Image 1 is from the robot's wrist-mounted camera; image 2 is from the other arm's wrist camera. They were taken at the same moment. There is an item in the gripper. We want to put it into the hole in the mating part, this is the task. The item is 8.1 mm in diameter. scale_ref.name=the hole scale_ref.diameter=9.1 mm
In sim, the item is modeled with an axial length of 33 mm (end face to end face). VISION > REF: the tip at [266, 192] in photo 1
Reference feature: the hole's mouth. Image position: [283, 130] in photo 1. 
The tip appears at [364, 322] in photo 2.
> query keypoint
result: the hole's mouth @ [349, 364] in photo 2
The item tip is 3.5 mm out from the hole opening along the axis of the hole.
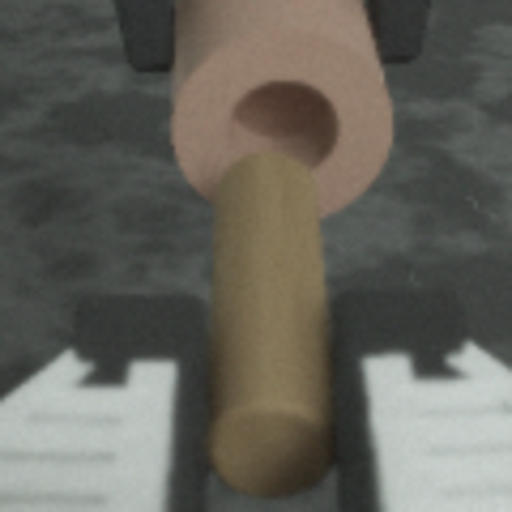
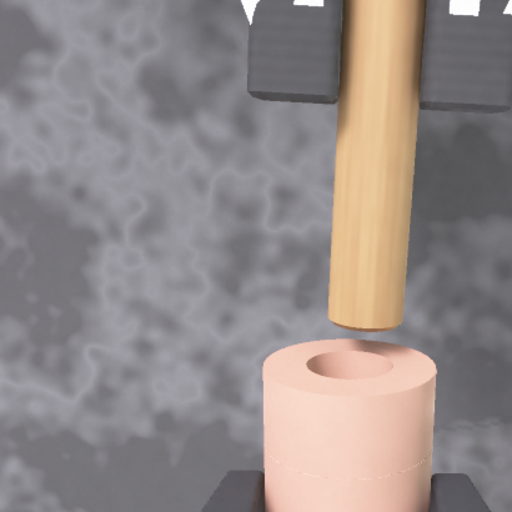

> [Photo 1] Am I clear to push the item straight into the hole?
Not yet. Swing the item's rear end 2 deg right, pivoting on its tip. Shift the item 0.19 cm right and 0.37 cm to the near side. Then push it straight in.
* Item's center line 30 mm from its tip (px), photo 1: [271, 423]
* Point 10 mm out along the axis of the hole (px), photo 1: [291, 190]
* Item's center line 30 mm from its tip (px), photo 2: [383, 28]
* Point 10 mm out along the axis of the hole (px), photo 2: [351, 270]
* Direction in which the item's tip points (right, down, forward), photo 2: [-0.06, 0.97, 0.24]
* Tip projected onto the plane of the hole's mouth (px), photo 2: [364, 353]
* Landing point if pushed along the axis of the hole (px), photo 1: [264, 171]
